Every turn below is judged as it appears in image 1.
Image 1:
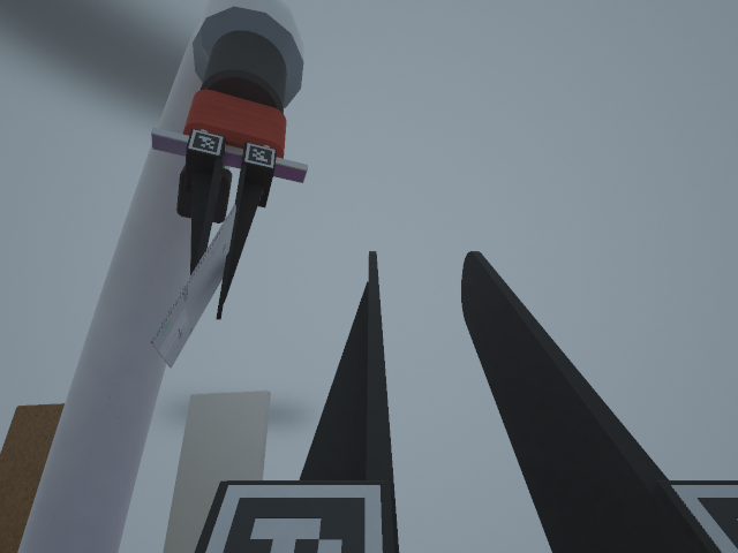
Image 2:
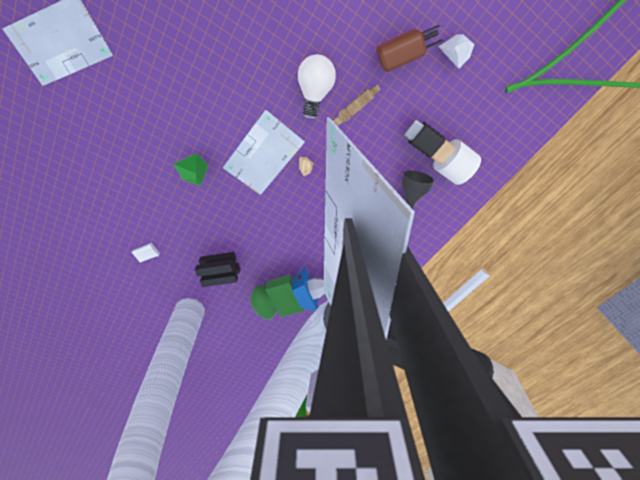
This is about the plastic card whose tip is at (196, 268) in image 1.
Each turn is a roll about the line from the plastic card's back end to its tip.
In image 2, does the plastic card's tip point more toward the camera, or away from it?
away

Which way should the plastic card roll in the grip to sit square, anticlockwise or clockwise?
anticlockwise

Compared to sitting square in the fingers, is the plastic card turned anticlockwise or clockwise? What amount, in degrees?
19° clockwise
